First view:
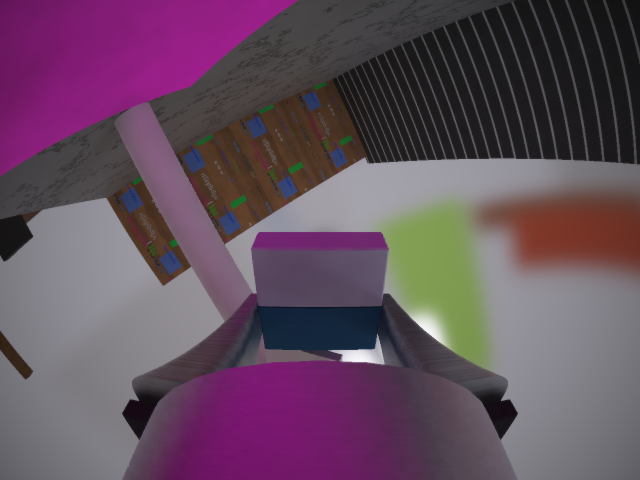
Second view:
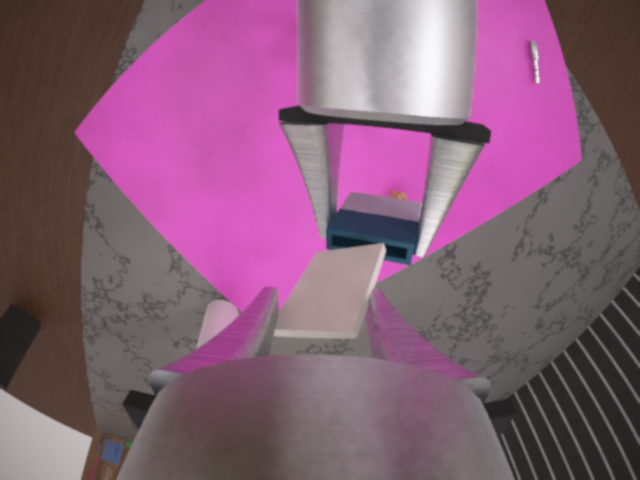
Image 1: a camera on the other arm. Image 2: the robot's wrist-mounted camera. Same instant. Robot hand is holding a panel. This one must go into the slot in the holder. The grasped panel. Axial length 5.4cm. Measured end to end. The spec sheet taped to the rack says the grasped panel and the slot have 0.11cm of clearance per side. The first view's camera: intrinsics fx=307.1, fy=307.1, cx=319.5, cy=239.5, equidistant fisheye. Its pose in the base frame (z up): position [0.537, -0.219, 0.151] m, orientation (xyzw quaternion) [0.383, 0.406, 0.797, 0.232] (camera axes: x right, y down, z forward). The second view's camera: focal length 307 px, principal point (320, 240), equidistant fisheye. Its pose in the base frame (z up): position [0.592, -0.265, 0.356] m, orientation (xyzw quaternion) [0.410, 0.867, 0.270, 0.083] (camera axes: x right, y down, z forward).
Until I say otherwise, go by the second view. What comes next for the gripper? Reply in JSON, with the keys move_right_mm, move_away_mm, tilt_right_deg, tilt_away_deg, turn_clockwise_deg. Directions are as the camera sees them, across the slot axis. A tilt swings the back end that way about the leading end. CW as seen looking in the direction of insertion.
{"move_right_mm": 7.6, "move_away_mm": -2.9, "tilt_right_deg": 0, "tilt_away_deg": 0, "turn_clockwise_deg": 21}
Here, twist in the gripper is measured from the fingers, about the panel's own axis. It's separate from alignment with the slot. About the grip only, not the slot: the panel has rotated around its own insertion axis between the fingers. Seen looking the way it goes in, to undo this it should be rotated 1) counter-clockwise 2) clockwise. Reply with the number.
2
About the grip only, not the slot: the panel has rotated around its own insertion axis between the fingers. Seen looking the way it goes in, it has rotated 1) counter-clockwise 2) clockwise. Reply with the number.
1
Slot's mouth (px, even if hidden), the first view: (320, 339)
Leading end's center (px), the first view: (301, 346)
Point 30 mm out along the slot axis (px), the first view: (320, 382)
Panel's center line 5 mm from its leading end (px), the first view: (301, 354)
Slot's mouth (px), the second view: (368, 247)
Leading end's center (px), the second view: (349, 251)
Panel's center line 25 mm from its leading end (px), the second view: (334, 284)
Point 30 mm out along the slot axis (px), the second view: (352, 286)
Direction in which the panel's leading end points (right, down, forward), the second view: [0.35, -0.54, 0.77]
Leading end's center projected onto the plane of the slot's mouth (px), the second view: (352, 245)
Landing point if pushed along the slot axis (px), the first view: (300, 338)
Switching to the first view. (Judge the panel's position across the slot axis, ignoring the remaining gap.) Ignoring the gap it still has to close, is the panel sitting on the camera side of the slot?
No
